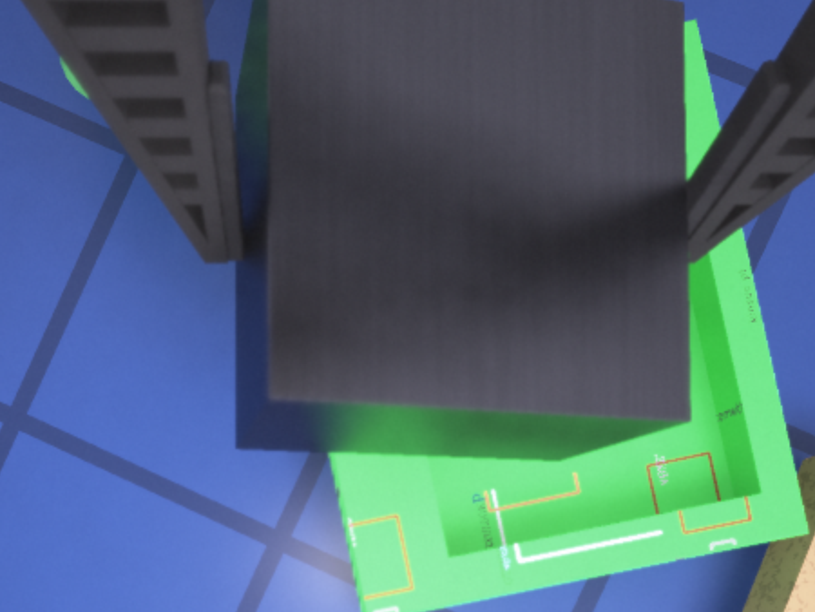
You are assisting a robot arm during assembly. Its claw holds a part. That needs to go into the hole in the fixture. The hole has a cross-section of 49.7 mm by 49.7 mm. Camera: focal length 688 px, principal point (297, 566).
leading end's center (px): (404, 287)
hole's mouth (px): (570, 373)
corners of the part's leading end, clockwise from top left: (235, 96), (554, 143), (558, 462), (235, 449)
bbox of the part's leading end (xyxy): [235, 96, 558, 462]
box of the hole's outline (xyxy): [385, 186, 761, 557]
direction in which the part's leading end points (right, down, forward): [-0.21, 0.03, 0.98]
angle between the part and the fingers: 20°
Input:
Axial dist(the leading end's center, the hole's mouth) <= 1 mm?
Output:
no
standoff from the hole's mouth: 12.2 mm
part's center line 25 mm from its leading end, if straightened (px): (427, 192)
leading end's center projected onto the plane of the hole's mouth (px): (396, 318)
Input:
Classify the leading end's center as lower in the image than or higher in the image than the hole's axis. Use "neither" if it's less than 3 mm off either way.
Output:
higher
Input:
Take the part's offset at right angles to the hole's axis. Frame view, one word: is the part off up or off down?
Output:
up
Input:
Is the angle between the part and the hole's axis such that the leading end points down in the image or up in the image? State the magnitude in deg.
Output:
down, 1°
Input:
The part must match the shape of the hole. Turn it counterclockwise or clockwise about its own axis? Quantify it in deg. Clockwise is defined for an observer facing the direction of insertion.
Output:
counterclockwise, 12°
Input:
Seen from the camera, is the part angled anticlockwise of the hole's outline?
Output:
No
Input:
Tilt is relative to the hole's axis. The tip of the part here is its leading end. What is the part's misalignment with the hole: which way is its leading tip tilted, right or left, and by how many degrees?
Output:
Left, 15 degrees
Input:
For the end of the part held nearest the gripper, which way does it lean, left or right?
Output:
right
